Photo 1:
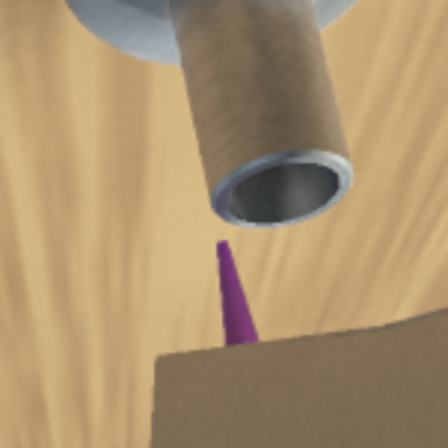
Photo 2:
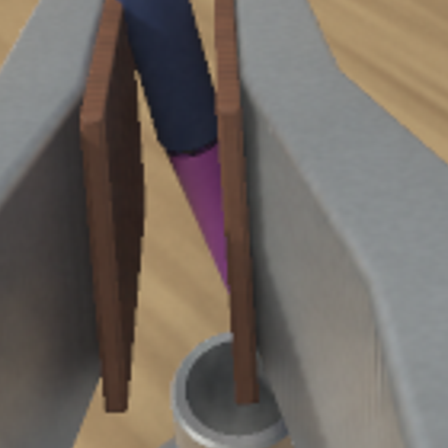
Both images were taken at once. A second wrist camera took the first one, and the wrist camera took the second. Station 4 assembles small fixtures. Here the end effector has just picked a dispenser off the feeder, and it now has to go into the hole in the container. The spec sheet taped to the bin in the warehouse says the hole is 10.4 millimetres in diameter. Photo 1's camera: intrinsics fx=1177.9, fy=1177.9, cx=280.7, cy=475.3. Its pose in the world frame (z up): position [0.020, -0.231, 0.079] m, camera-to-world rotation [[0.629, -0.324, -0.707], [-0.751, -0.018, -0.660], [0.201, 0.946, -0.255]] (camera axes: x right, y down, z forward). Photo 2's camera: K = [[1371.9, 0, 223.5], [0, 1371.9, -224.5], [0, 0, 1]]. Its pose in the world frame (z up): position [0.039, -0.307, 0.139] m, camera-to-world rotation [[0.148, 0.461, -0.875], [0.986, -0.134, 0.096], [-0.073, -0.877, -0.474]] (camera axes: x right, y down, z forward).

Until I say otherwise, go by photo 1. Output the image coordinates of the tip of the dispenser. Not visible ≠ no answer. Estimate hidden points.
(222, 242)
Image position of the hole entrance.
(283, 194)
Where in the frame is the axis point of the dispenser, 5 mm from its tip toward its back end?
(232, 294)
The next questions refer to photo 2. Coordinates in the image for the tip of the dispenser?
(241, 309)
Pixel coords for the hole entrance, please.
(240, 385)
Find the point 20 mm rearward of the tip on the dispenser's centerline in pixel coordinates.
(193, 140)
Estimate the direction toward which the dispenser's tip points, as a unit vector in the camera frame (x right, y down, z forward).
[0.23, 0.91, 0.34]
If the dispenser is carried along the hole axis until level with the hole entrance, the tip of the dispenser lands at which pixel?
(242, 316)
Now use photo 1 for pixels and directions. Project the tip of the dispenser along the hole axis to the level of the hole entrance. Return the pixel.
(220, 232)
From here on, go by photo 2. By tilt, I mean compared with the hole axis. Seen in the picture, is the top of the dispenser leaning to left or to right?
left
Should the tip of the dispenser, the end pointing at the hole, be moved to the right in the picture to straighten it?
No
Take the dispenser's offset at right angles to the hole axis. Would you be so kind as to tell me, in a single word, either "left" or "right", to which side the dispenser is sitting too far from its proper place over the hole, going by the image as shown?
right
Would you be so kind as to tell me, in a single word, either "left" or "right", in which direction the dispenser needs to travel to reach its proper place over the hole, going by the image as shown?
left
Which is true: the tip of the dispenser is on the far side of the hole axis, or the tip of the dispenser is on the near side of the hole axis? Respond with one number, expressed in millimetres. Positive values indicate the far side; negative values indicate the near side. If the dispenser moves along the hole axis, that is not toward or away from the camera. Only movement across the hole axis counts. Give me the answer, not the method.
+7.8
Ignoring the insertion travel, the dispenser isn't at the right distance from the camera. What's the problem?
It's too far from the camera.
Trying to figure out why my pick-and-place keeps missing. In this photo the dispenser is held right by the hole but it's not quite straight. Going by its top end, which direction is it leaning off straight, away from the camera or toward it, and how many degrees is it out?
Away from the camera, 9°
